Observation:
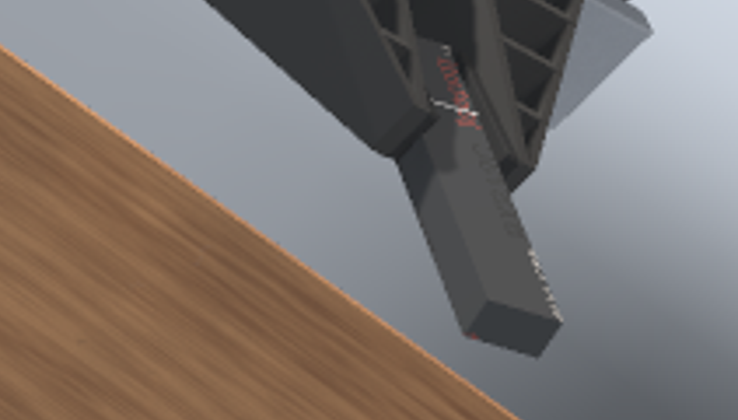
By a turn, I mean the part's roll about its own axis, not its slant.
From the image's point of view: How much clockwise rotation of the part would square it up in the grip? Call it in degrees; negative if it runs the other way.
12.9
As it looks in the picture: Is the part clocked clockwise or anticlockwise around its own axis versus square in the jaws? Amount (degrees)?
12.9° anticlockwise
